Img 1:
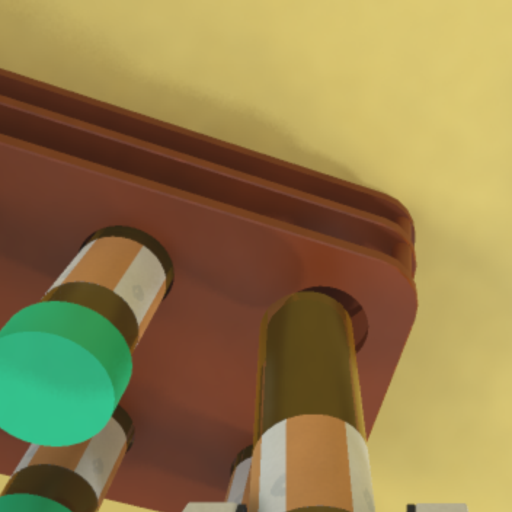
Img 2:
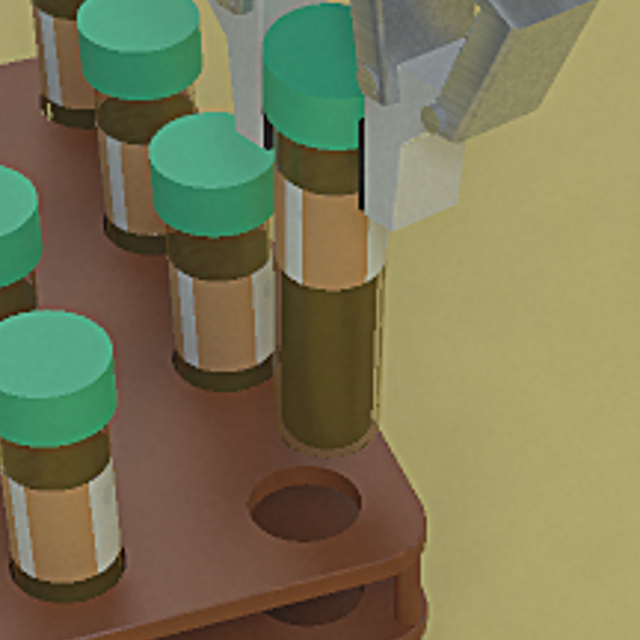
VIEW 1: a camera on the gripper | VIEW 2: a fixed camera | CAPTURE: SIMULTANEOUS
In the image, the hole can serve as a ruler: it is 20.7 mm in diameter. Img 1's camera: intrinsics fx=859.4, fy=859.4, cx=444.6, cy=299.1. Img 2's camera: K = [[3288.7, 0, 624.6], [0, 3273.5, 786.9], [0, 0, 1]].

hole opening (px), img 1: (323, 326)
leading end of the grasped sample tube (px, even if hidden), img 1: (306, 329)
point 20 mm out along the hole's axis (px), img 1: (315, 373)
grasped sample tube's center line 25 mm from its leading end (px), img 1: (308, 398)
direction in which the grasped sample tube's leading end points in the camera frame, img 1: [-0.16, -0.48, 0.86]
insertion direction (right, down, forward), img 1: [-0.05, -0.45, 0.89]
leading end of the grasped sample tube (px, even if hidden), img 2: (326, 422)
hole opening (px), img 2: (304, 503)
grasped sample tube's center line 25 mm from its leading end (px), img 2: (328, 324)
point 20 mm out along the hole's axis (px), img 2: (301, 420)
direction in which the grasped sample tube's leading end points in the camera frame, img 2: [-0.09, 0.60, 0.80]
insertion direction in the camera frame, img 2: [-0.04, 0.68, 0.73]
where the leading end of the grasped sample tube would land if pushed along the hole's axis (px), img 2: (329, 481)
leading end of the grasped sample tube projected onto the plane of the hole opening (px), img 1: (312, 298)
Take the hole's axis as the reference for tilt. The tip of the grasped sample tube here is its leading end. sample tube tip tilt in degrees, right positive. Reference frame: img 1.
-7
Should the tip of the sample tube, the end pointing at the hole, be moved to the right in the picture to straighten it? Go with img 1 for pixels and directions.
Yes
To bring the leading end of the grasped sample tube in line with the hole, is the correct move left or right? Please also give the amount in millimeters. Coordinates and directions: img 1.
right, 3.4 mm
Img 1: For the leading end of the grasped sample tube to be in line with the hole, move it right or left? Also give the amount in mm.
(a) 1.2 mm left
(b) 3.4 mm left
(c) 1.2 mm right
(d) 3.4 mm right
d
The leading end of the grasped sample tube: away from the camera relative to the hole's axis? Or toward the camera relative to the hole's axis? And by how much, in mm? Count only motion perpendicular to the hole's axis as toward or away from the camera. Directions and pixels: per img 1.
toward, 6.6 mm
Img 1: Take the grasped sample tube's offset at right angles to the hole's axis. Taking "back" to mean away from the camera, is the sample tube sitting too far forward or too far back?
too far forward
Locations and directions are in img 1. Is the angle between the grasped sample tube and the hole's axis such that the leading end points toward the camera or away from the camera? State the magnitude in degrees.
toward, 1°
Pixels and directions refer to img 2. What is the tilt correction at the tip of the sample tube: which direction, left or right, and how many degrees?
Right, 2°
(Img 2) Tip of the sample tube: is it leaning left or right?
Left.
